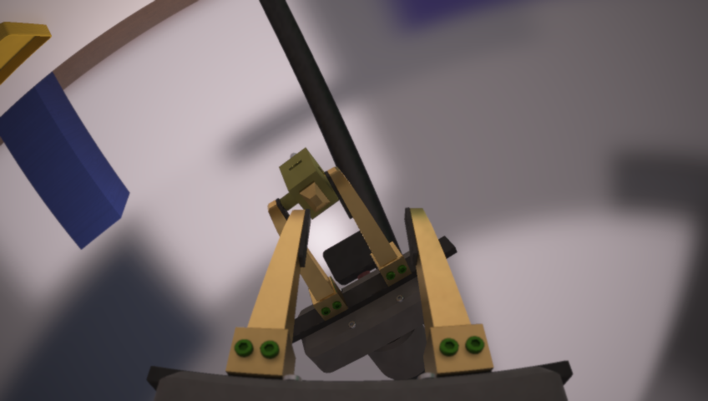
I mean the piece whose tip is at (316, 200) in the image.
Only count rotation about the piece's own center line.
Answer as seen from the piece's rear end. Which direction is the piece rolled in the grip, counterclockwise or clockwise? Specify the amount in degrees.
8 degrees clockwise

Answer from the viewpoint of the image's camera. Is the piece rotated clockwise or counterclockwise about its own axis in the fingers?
counterclockwise

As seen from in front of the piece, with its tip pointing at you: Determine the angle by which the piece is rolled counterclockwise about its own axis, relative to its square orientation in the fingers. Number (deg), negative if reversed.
8
